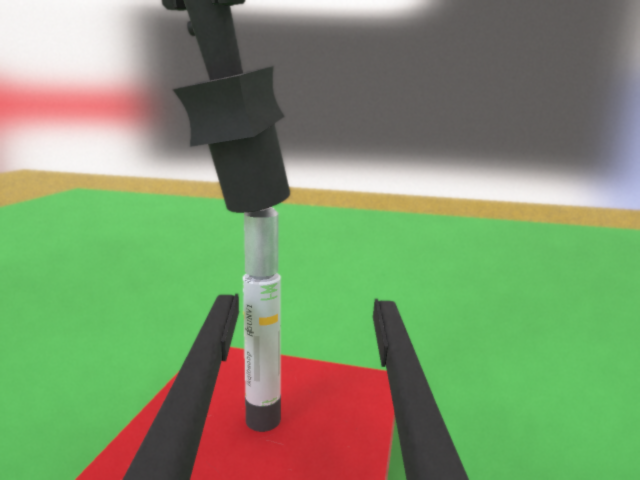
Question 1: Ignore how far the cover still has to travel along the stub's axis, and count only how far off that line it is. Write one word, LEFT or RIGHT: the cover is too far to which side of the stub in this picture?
LEFT
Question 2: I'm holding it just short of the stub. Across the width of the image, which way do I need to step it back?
To the right.
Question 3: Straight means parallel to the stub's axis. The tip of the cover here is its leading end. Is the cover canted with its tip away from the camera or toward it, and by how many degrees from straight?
Tip away from the camera, 4.4°
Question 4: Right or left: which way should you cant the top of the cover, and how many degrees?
Right, 13.3 degrees
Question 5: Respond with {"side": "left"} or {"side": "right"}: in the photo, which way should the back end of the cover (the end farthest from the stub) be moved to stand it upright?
{"side": "right"}
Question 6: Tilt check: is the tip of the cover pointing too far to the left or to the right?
right
